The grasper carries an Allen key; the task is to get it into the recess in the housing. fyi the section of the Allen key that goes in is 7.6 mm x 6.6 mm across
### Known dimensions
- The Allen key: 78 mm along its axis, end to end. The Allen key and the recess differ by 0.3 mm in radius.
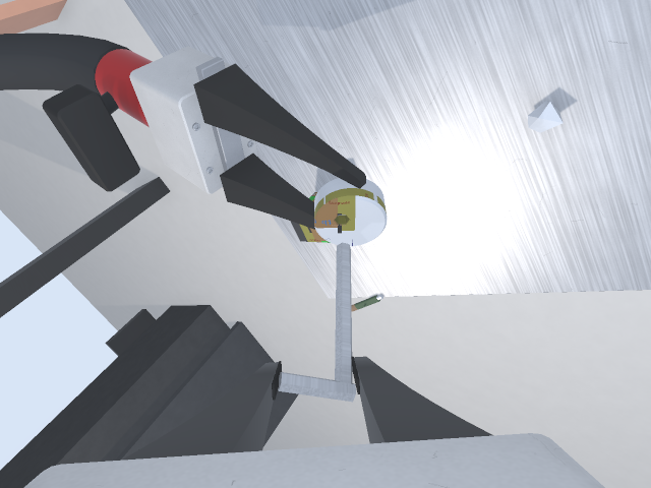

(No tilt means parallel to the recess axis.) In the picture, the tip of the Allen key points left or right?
right

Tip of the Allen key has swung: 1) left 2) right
2

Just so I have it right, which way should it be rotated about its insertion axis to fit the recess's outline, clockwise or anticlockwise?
Anticlockwise

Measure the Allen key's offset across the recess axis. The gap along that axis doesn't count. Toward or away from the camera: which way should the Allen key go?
Toward the camera
